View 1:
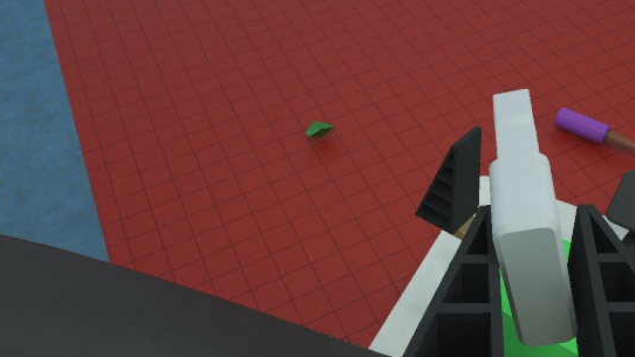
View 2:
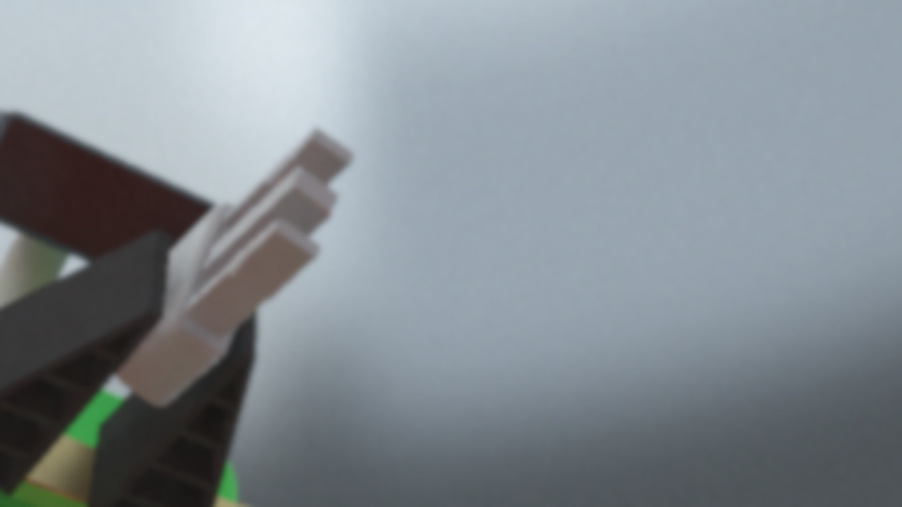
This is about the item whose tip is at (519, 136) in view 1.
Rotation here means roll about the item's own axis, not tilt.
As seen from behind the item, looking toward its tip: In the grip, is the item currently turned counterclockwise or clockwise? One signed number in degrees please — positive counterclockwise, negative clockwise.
+12

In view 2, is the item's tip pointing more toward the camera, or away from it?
toward
